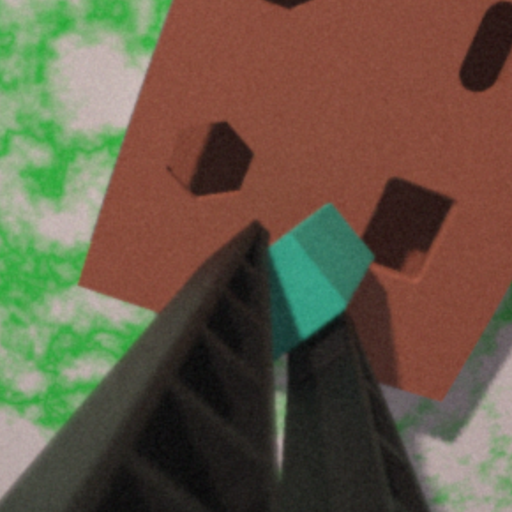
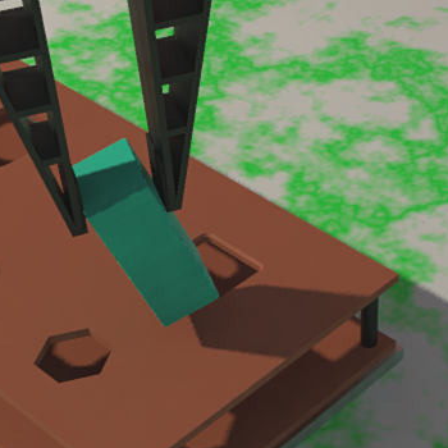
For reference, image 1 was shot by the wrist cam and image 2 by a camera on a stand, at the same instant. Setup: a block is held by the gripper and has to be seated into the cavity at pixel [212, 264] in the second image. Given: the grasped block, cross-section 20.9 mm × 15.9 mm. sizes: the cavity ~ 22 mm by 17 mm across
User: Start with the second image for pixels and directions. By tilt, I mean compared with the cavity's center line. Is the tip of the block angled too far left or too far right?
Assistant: Too far right
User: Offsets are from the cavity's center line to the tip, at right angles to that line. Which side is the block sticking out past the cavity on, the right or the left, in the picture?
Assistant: left
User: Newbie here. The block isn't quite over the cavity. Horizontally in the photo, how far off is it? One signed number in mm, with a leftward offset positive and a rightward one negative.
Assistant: +9 mm
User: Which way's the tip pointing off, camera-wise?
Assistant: Away from the camera.
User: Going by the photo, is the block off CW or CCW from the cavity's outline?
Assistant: It's off 27° CW.
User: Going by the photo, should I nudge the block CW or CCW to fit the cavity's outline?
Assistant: Nudge it 27° CCW.
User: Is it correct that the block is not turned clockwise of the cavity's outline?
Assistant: No
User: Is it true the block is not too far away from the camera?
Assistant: Yes
